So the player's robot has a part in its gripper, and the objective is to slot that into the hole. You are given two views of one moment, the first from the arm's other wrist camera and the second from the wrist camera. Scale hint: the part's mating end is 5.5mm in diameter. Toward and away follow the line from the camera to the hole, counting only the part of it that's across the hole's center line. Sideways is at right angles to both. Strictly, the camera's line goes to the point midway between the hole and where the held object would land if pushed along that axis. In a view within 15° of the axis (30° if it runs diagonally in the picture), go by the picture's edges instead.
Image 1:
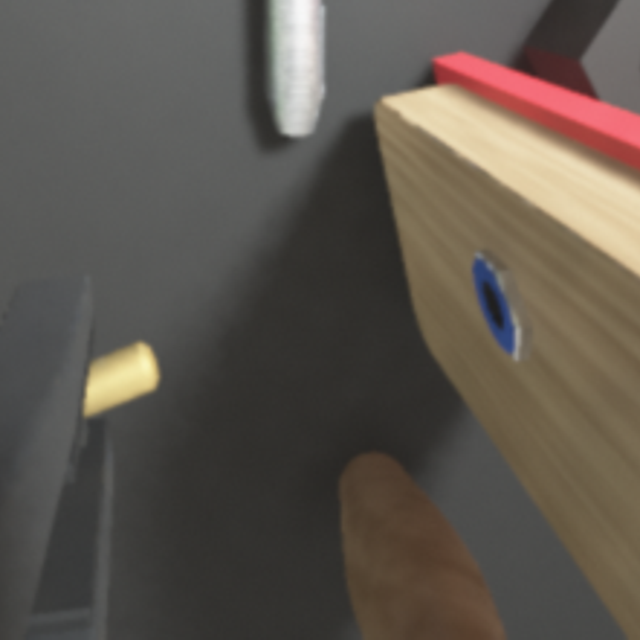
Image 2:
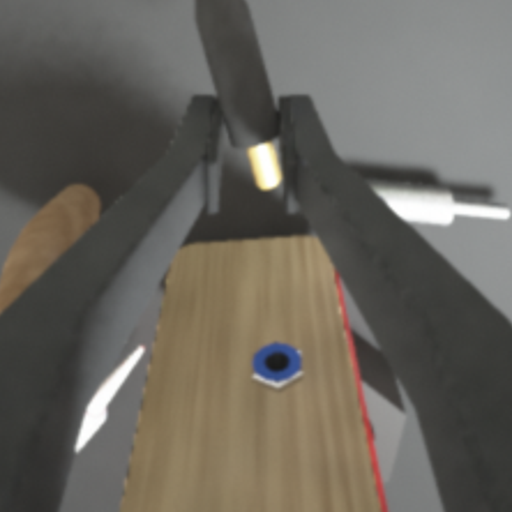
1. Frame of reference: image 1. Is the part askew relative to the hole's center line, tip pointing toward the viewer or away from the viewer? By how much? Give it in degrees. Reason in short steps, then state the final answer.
Tip at (152, 362)
10 mm back along its center line: (77, 393)
If it were straight, that would be at (73, 379)
The difference has a component of 1.3 px away from the viewer
At about 1.49 px/mm, that's 1.3 / 1.49 = 0.9 mm
Its back end leans asin(0.9 / 10) = 5° that way, so its tip points toward the viewer
Answer: 5° toward
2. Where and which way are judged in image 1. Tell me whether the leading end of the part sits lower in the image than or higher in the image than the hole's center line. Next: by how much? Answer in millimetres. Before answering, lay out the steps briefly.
Tip at (152, 362), hole at (493, 304)
Gap along the axis ≈ 42.5 mm
Pushed straight in, it lands at (490, 292)
Its miss has a component of 13.0 px toward the top of the picture
Scale that way ≈ 9.33 px/mm
Offset = 13.0 / 9.33 = 1.4 mm
Answer: 1.4 mm higher
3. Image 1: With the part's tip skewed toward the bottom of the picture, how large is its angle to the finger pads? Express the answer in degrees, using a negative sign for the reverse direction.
-15
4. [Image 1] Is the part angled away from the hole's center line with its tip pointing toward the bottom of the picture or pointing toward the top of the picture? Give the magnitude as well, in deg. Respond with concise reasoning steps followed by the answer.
Tip at (152, 362)
10 mm back along its center line: (77, 393)
If it were straight, that would be at (73, 379)
The difference has a component of 14.5 px toward the bottom of the picture
At about 9.26 px/mm, that's 14.5 / 9.26 = 1.6 mm
Its back end leans asin(1.6 / 10) = 9° that way, so its tip points toward the top of the picture
Answer: 9° up
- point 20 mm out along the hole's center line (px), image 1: (334, 338)
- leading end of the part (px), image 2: (269, 183)
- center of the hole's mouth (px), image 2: (277, 361)
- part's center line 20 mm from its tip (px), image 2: (245, 95)
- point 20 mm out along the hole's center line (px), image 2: (270, 280)
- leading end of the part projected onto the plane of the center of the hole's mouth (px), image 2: (283, 360)
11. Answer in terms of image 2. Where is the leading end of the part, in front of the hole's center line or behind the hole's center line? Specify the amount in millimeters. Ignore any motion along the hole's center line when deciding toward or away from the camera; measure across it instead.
0.2 mm behind
